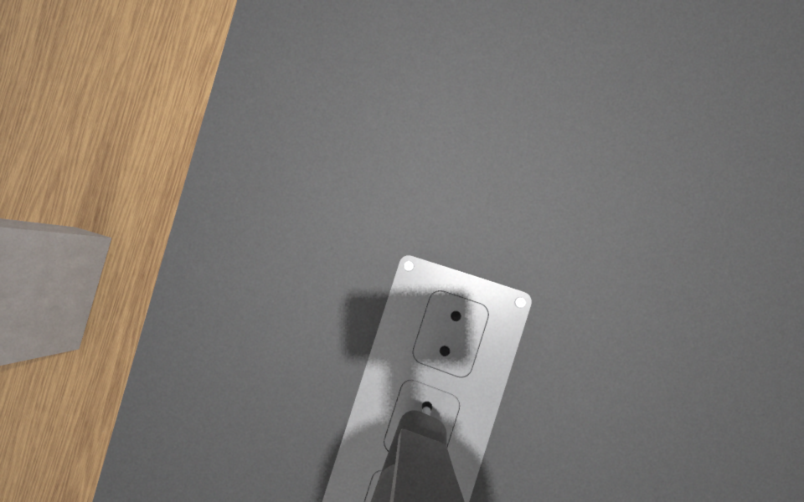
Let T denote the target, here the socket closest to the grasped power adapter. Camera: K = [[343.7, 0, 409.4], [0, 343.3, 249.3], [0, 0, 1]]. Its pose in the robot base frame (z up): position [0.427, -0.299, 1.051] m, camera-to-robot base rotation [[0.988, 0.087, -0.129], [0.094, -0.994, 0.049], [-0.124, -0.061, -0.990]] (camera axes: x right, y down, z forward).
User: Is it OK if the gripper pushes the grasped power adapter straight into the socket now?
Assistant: No. Turn the grasped power adapter 2° counterclockwise, as seen from its rear end. Then slide it straight in.
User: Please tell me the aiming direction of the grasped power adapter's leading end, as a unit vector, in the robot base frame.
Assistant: [0.00, 0.00, -1.00]
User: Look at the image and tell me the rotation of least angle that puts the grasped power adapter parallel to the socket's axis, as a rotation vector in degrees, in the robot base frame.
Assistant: [0, 0, 0]
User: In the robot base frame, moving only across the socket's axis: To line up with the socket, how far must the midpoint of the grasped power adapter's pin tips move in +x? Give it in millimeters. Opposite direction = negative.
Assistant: 0.2
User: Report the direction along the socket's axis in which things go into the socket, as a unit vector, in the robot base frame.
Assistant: [0.00, 0.00, -1.00]
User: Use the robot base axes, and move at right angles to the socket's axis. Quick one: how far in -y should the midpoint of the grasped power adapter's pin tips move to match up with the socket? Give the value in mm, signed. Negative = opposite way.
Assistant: 0.2
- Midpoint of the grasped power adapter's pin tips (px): (420, 429)
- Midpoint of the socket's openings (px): (421, 424)
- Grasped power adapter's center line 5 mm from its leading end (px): (419, 433)
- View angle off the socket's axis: 24°
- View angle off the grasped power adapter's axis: 25°
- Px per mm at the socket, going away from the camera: 2.0
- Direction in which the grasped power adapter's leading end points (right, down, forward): [0.12, 0.06, 0.99]
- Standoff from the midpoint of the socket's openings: 6.1 mm
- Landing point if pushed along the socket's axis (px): (421, 423)
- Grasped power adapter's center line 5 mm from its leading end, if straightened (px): (419, 433)
